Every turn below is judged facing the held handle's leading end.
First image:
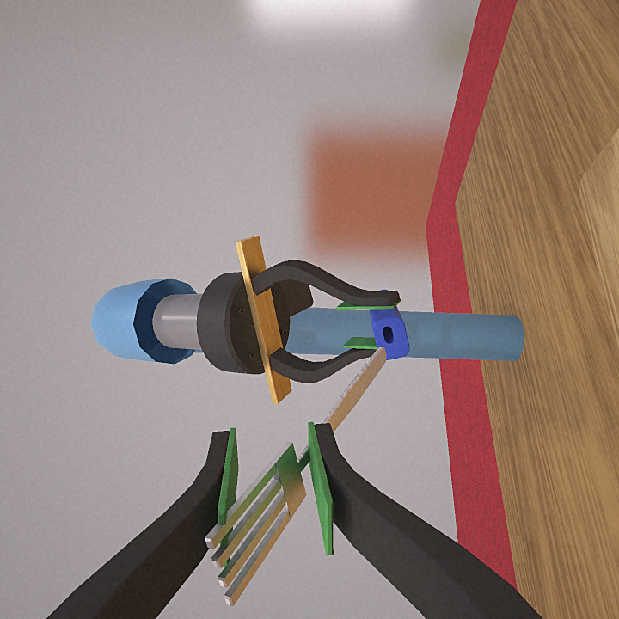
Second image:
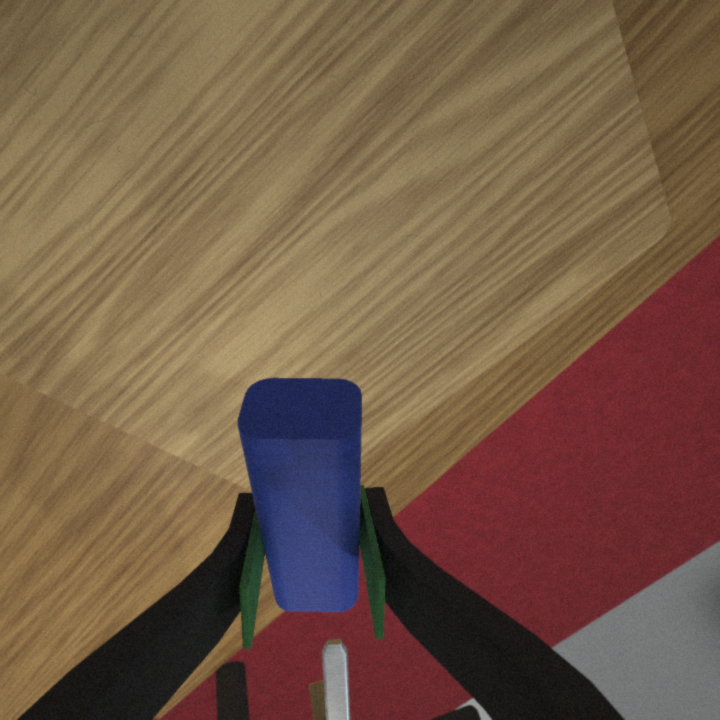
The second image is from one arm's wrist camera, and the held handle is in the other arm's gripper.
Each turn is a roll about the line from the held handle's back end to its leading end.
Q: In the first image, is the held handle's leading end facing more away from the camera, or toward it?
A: away
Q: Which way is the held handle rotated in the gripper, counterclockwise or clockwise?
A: clockwise
